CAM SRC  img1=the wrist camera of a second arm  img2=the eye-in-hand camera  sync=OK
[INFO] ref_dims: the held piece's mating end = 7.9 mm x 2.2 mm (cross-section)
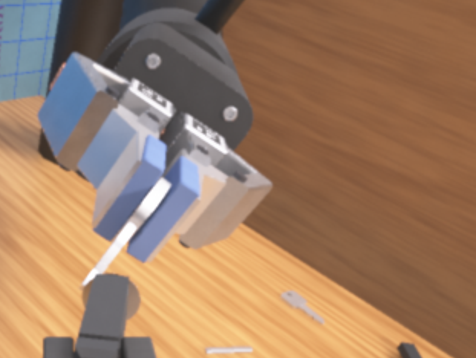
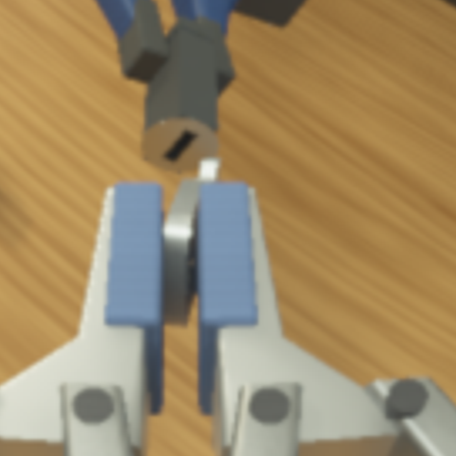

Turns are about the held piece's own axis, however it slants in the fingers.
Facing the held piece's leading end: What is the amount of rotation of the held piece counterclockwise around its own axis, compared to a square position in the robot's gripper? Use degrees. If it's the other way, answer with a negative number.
1.9
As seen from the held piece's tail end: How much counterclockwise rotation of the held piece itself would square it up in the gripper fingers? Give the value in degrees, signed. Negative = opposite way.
1.9
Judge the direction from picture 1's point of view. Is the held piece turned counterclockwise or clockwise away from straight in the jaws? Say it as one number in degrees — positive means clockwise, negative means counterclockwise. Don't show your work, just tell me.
-1.9
